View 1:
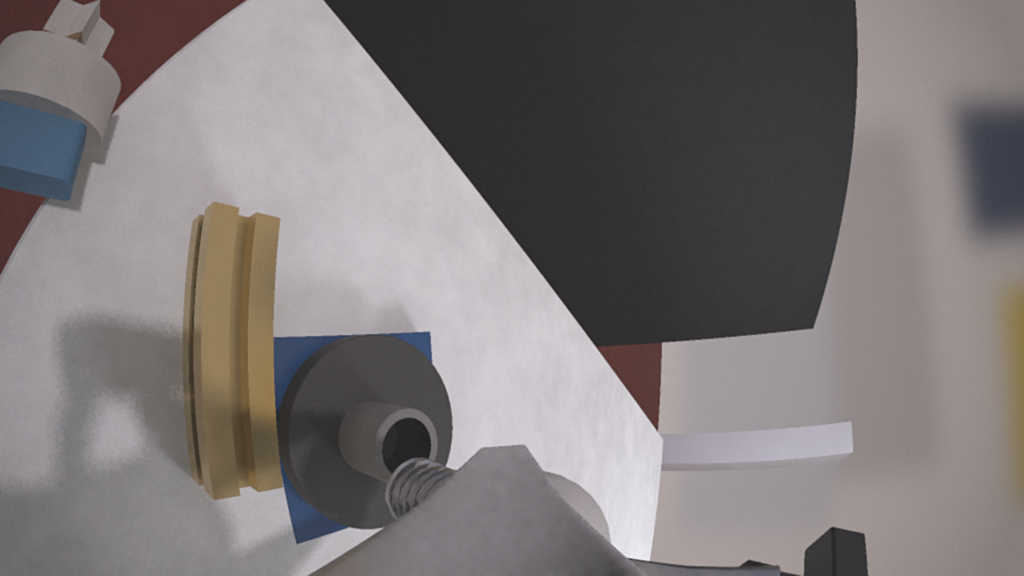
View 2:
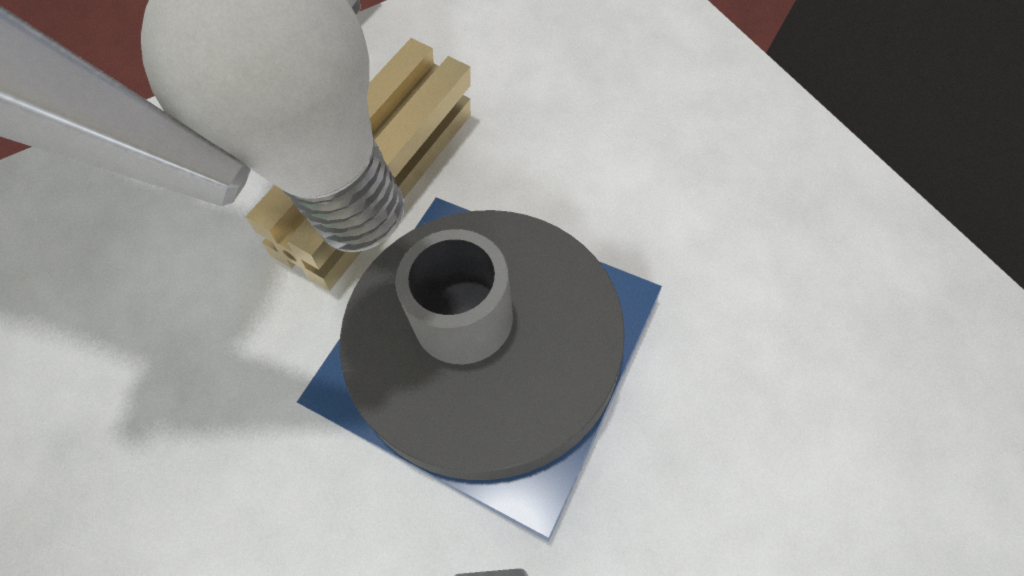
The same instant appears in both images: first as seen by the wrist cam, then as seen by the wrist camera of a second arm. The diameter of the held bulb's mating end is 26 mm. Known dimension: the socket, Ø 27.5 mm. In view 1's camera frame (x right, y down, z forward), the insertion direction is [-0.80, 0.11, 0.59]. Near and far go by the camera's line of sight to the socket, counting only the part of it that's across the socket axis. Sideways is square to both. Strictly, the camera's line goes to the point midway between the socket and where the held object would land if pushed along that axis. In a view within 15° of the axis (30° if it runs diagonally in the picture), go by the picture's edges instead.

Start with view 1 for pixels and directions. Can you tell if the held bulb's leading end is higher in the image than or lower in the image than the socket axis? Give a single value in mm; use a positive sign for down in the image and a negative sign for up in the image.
+15.4

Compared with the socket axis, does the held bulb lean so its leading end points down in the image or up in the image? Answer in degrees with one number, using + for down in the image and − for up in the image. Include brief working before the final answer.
Leading end at (414, 490)
10 mm back along its center line: (431, 499)
If it were straight, that would be at (433, 496)
The difference has a component of 2.6 px down in the image
At about 2.82 px/mm, that's 2.6 / 2.82 = 0.9 mm
Its back end leans asin(0.9 / 10) = 5° that way, so its leading end points up in the image
Answer: -5

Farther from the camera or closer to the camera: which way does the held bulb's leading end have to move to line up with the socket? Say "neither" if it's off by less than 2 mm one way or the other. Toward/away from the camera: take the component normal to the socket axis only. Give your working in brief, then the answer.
View 1: leading end at (414, 490), socket at (407, 448)
View 2: leading end at (362, 215), socket at (451, 275)
Let g be the gap along the axis, d the offset away from view 1's camera, and s the offset downward in view 1
s ≈ 15.4 mm
In view 1 it looks 5.9 mm out along the axis: 0.64 g + 0.77 d - 0.05 s = 5.9
In view 2 it looks 23.0 mm out along the axis: 0.51 g - 0.82 d - 0.26 s = 23.0
Solving: g = 28.6 mm, d = -15.1 mm
Answer: farther
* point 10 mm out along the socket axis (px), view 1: (422, 452)
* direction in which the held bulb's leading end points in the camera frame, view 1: [-0.73, 0.06, 0.68]
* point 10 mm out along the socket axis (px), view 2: (446, 259)
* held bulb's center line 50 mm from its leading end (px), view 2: (271, 76)
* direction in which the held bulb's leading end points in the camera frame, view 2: [0.18, 0.46, 0.87]
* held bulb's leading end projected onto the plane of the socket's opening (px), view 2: (386, 266)
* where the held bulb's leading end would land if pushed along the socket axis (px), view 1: (370, 472)

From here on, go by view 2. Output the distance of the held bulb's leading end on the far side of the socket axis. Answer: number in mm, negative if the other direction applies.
+11.4

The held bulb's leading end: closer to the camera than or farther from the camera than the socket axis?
farther
